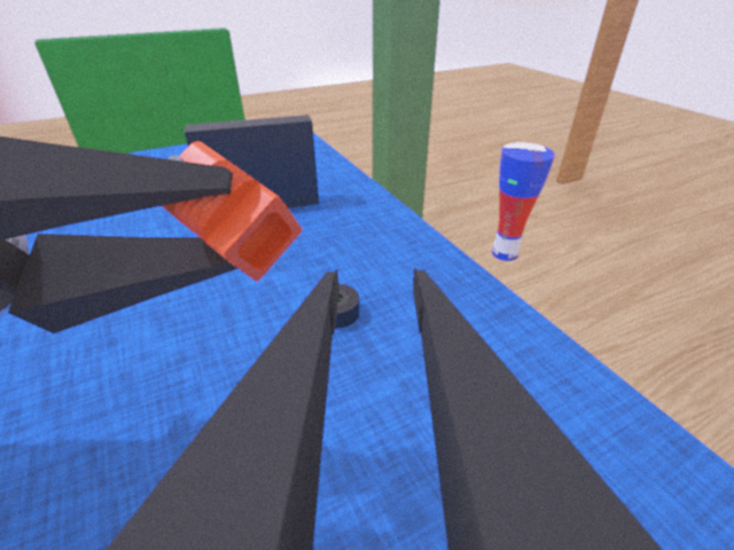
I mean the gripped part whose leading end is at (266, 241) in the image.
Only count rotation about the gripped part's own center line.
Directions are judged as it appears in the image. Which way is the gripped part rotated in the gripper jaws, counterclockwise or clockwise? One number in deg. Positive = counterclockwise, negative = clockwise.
9

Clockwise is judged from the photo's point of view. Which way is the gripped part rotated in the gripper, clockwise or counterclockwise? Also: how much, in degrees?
counterclockwise, 9°

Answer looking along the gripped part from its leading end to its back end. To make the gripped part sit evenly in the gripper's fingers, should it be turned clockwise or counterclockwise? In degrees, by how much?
clockwise, 9°

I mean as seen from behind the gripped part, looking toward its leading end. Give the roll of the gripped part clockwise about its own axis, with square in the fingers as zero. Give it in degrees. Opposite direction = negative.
9
